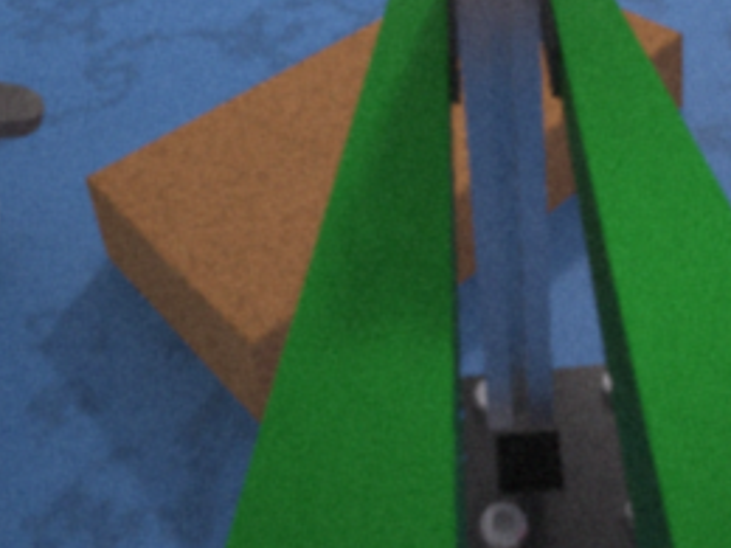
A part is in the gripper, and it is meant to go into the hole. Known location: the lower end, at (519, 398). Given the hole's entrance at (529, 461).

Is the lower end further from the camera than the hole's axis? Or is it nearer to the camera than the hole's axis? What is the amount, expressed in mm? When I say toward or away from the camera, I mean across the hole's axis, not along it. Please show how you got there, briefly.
Lower end at (519, 398), hole at (529, 461)
Gap along the axis ≈ 11.0 mm
Pushed straight in, it lands at (523, 446)
Its miss has a component of 15.0 px further from the camera
Scale that way ≈ 5.79 px/mm
Offset = 15.0 / 5.79 = 2.6 mm
=> 2.6 mm further

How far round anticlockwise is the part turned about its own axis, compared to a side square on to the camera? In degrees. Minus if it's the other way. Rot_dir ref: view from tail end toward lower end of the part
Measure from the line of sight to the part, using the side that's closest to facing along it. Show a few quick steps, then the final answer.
Across its lower end, its midline runs from (487, 400) to (550, 395)
Square to the camera, that would run from (487, 399) to (550, 396)
So it's rolled about 2° anticlockwise
=> 2

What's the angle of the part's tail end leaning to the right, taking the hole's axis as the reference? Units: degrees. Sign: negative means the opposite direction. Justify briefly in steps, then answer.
Lower end at (519, 398)
50 mm back along its center line: (504, 145)
If it were straight, that would be at (497, 140)
The difference has a component of 6.5 px to the right
At about 7.35 px/mm, that's 6.5 / 7.35 = 0.9 mm
Its tail end leans asin(0.9 / 50) = 1° that way, so its lower end points to the left
=> 1

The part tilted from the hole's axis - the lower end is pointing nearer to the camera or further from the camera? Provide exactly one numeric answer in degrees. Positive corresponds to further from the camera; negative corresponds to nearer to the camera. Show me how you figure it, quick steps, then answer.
Lower end at (519, 398)
50 mm back along its center line: (504, 145)
If it were straight, that would be at (497, 140)
The difference has a component of 5.7 px nearer to the camera
At about 4.73 px/mm, that's 5.7 / 4.73 = 1.2 mm
Its tail end leans asin(1.2 / 50) = 1° that way, so its lower end points further from the camera
=> 1

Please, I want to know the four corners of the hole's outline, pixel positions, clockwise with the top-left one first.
(494, 434), (558, 428), (566, 489), (498, 495)
